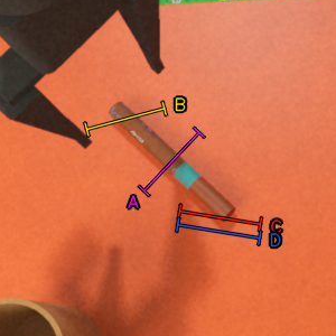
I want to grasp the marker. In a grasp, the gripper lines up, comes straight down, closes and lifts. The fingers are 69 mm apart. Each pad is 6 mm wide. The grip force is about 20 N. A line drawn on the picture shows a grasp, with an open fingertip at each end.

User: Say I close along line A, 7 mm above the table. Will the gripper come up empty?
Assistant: No
